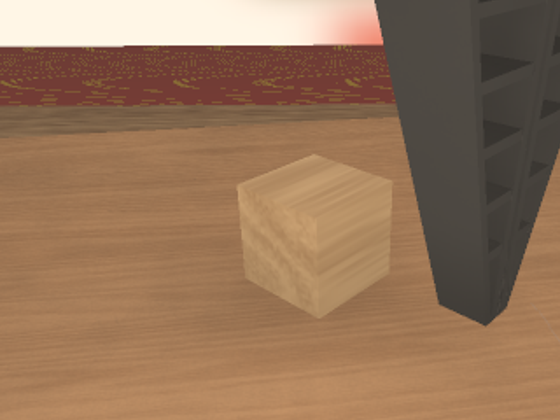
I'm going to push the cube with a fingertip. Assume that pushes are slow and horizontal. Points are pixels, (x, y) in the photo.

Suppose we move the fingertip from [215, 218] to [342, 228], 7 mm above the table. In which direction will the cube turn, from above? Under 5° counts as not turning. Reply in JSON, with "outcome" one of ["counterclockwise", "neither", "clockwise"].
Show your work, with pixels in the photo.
In the photo, it goes mostly right.
The center of mass is at [316, 231]. Projected to the push's height, it's at [317, 255].
The push's line passes above the center of mass.
Pushing right, above the center of mass, turns it clockwise.
Answer: {"outcome": "clockwise"}
